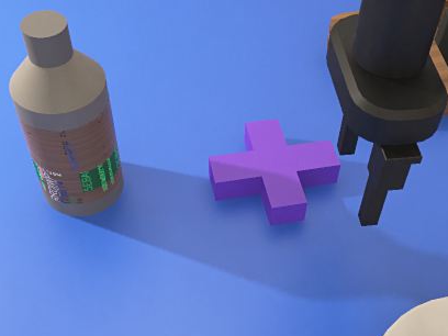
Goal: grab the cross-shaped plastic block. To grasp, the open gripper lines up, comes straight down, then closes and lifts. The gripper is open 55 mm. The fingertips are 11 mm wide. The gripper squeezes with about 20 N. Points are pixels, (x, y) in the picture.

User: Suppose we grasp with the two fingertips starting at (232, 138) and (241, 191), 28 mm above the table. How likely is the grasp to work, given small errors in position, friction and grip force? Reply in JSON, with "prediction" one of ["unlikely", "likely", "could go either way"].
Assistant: {"prediction": "unlikely"}
